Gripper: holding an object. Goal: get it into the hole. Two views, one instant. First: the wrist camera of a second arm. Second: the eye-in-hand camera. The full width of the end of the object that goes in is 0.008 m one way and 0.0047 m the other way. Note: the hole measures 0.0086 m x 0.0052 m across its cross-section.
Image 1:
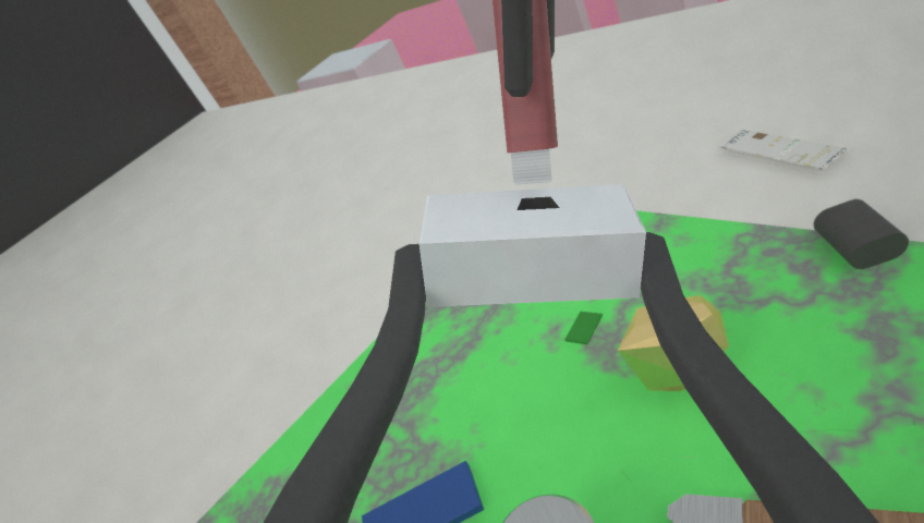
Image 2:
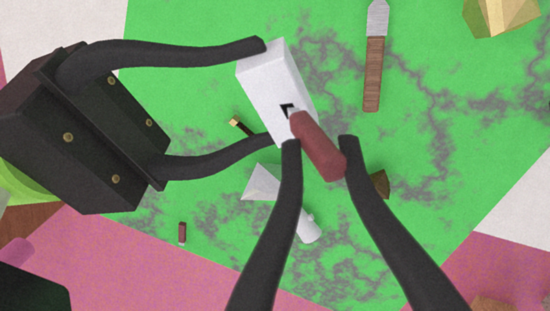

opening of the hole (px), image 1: (537, 203)
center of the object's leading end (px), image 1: (535, 182)
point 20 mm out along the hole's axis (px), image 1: (536, 109)
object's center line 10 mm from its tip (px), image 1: (531, 133)
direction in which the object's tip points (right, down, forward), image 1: [0.11, 0.97, 0.21]
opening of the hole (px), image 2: (289, 110)
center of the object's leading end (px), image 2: (293, 114)
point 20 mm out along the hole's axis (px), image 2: (290, 143)
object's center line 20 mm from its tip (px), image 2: (312, 139)
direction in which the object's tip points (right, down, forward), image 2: [-0.30, -0.54, 0.79]
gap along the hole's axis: 4.0 mm
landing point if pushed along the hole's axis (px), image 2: (293, 108)
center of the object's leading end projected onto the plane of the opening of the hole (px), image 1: (535, 199)
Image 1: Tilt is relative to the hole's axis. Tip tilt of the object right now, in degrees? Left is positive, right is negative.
-4°
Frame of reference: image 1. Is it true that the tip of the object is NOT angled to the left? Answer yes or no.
yes
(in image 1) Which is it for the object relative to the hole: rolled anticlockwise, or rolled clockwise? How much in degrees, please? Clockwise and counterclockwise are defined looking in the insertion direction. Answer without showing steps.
17° clockwise
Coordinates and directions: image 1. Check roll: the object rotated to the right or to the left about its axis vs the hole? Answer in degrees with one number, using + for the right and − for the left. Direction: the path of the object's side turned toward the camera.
-17
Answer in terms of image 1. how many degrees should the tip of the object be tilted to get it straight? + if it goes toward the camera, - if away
-20°
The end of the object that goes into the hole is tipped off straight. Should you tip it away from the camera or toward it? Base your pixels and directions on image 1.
away
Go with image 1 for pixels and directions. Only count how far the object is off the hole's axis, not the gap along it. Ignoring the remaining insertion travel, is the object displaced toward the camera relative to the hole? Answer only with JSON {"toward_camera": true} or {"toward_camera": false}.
{"toward_camera": false}
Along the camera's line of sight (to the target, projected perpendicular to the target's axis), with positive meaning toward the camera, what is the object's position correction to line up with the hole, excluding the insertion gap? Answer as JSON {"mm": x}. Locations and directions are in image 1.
{"mm": 1.8}
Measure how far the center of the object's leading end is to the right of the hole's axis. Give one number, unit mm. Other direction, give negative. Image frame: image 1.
-0.3
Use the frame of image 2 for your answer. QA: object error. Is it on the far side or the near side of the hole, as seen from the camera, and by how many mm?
Near side, 0.8 mm
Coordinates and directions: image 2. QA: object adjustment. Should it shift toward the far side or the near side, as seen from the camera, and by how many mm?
Far side, 0.8 mm
